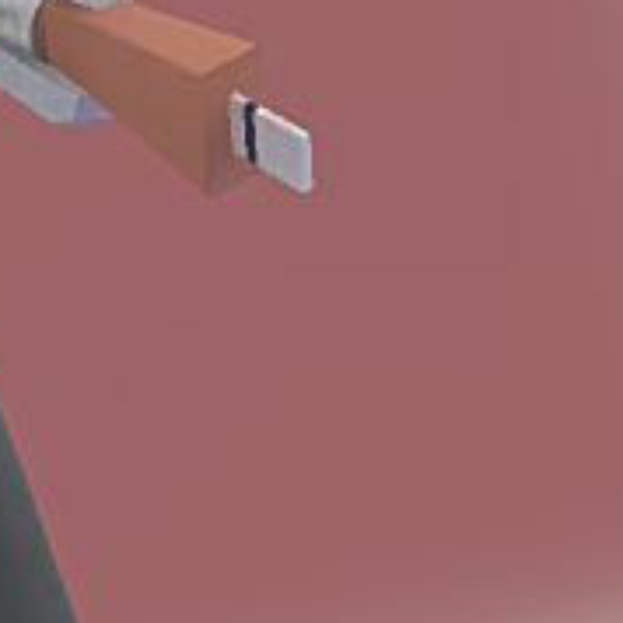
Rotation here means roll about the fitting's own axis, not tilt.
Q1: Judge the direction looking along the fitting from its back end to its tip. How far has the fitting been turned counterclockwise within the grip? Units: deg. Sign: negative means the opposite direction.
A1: -17.3
